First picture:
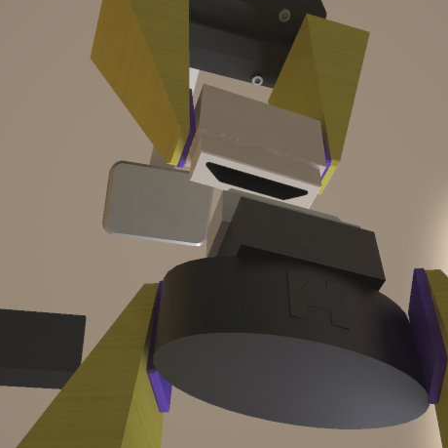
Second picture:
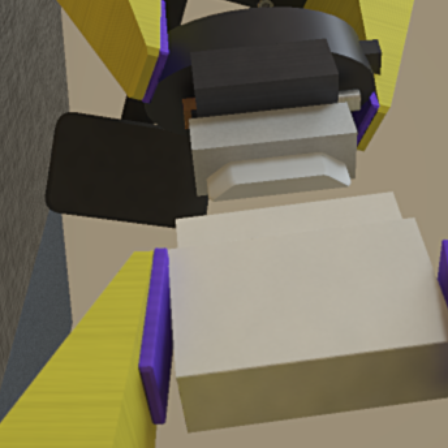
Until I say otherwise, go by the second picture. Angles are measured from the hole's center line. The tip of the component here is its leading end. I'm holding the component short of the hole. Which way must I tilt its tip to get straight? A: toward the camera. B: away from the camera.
B
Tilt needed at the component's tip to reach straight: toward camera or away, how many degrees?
Away, 2.5°
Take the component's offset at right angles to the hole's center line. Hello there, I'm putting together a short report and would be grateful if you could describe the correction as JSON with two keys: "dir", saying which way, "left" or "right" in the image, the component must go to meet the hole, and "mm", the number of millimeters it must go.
{"dir": "left", "mm": 0.6}
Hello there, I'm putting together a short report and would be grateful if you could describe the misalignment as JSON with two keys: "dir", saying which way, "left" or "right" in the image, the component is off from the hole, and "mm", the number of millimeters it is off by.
{"dir": "right", "mm": 0.6}
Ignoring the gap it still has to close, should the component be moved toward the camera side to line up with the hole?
Yes
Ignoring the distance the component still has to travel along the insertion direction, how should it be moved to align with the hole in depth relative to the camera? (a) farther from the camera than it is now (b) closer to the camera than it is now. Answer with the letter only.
b
